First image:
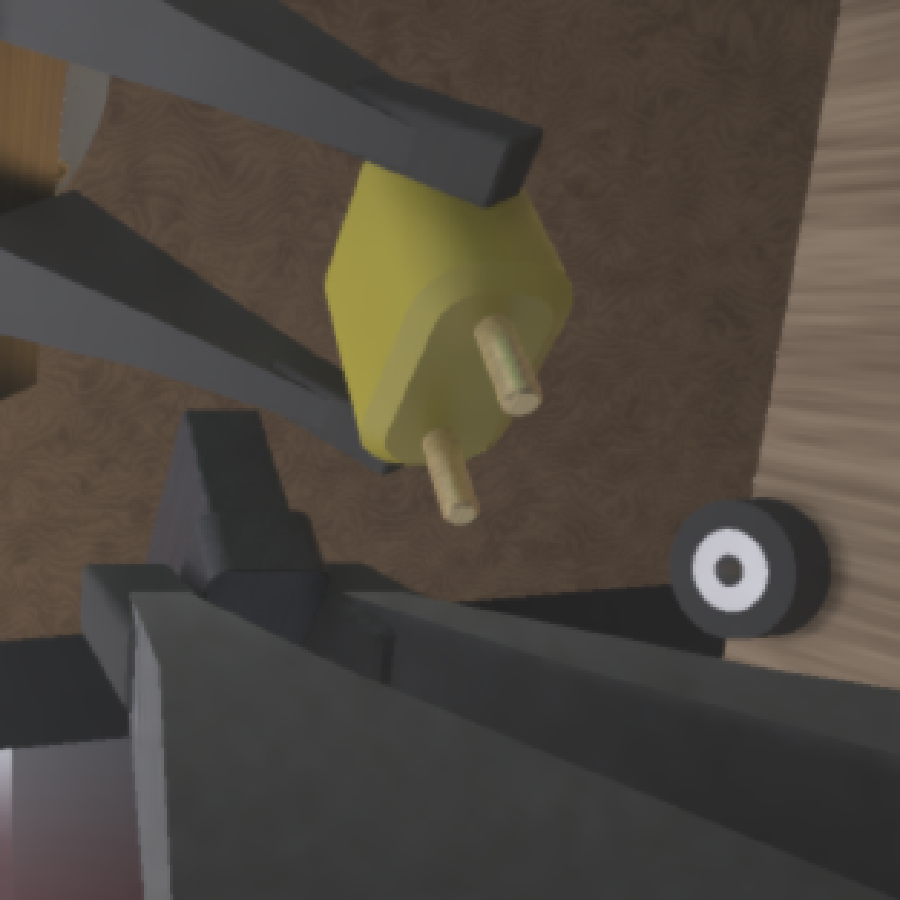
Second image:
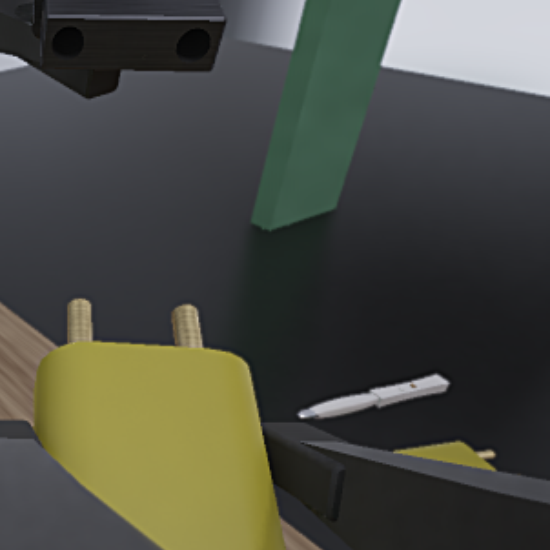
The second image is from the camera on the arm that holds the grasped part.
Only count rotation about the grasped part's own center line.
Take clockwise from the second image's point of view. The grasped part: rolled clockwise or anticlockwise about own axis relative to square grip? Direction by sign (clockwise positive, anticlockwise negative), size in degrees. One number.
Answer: -1

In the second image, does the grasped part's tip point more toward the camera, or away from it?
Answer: Away
